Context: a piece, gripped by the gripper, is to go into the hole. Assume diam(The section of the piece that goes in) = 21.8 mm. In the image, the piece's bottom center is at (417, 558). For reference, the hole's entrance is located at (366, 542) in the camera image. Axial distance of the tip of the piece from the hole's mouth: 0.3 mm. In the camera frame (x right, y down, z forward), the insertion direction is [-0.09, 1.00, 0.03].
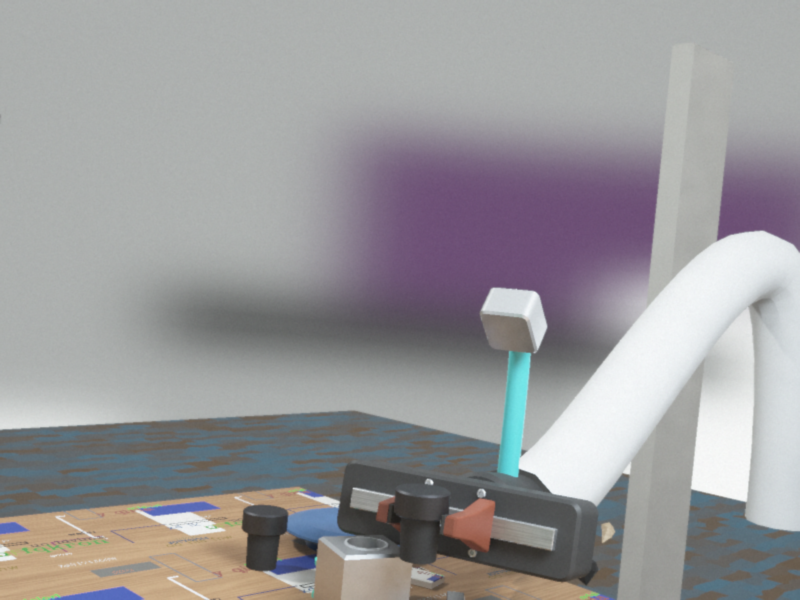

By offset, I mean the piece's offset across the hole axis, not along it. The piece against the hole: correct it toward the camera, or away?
away

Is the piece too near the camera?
Yes

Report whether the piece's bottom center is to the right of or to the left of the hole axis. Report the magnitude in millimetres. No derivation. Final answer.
29.6 mm right

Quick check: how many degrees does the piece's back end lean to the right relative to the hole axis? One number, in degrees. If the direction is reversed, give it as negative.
-1
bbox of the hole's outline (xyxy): [346, 537, 385, 548]
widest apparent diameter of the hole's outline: 39 px
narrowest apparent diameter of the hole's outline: 11 px
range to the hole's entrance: 58.9 cm
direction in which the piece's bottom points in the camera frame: [-0.08, 1.00, 0.03]
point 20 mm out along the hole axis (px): (369, 508)
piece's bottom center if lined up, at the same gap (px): (366, 542)
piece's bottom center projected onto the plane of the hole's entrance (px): (417, 559)
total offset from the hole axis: 37.5 mm
